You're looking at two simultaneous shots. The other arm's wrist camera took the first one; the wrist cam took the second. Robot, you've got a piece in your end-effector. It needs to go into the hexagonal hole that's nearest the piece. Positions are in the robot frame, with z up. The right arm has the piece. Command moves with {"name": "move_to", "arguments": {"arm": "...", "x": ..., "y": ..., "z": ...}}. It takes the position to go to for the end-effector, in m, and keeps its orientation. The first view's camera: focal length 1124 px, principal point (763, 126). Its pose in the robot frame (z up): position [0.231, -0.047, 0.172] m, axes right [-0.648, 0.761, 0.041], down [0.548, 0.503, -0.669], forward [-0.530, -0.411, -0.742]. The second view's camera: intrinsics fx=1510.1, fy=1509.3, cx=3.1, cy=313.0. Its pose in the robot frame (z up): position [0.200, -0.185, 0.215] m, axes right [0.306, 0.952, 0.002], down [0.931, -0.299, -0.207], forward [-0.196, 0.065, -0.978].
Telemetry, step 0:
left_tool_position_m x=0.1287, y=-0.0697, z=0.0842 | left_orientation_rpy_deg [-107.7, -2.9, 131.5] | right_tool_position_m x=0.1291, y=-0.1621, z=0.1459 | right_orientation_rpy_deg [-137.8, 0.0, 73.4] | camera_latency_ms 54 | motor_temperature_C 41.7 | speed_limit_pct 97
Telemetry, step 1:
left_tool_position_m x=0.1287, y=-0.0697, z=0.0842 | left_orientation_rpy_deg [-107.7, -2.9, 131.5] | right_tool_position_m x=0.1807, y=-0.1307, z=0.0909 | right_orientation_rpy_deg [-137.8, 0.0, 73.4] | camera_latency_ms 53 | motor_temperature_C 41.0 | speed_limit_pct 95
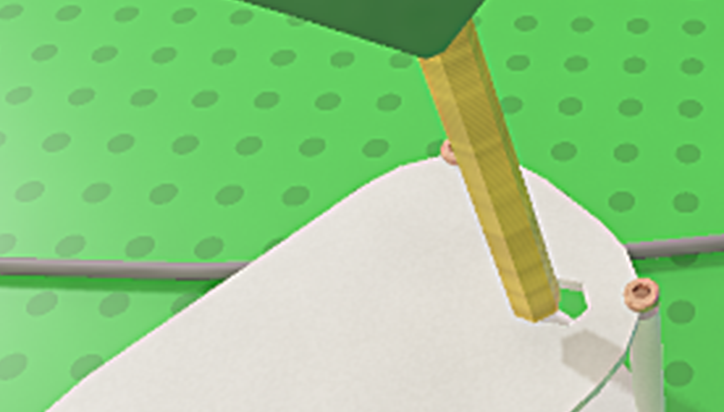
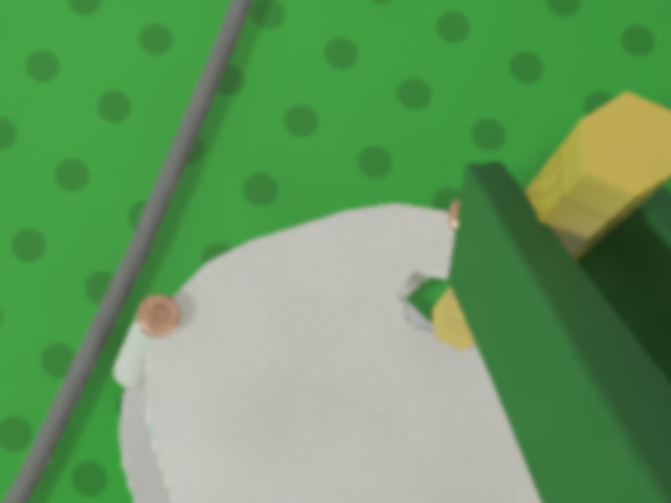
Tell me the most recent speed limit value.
95%
